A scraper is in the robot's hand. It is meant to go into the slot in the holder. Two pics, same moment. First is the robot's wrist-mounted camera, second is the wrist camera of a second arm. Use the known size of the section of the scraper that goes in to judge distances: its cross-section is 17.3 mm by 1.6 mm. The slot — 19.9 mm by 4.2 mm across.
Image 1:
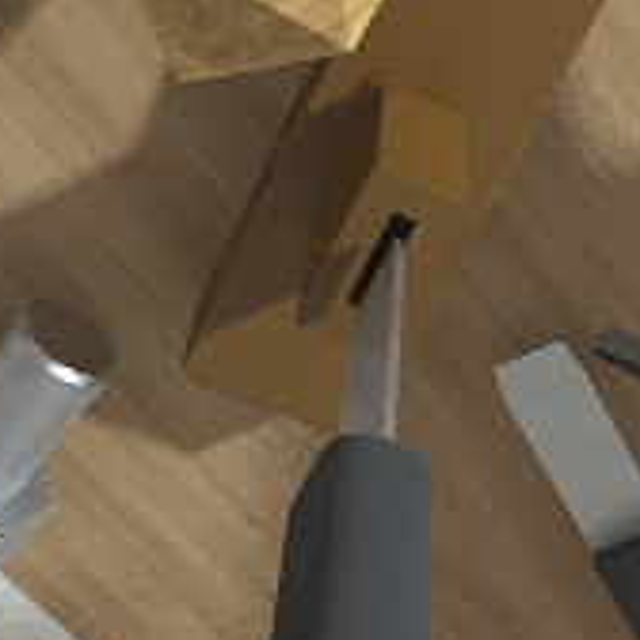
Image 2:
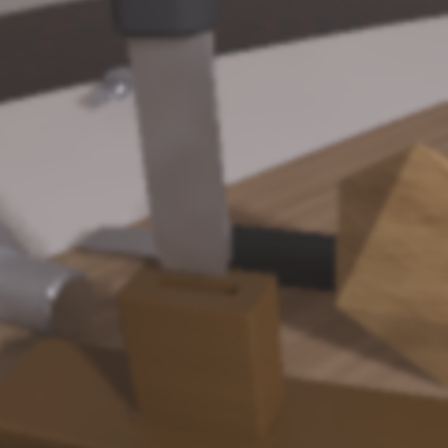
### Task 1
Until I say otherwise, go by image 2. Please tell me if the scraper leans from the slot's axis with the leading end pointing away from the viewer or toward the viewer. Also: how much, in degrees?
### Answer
0°
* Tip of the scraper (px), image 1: [378, 275]
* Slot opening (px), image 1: [379, 265]
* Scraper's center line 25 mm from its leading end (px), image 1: [371, 366]
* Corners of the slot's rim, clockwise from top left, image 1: [392, 211], [417, 221], [365, 317], [341, 308]
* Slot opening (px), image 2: [195, 285]
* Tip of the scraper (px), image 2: [194, 271]
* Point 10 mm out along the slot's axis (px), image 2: [190, 244]
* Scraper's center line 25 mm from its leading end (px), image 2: [182, 162]
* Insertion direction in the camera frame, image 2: [0.04, 0.88, 0.48]
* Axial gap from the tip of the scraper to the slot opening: 3 mm
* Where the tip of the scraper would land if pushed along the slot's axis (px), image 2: [196, 285]
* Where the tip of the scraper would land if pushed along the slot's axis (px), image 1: [379, 264]
